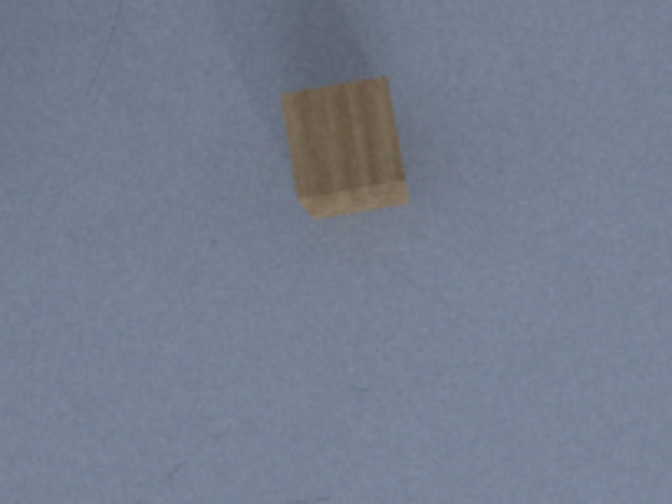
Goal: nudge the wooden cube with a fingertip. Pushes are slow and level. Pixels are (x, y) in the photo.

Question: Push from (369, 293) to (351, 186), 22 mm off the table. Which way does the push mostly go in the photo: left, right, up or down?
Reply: up

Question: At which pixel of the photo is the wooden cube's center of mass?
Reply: (348, 151)

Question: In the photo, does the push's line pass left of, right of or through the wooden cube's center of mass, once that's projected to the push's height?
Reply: Through it

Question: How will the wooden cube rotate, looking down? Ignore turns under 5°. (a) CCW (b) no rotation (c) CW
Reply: b
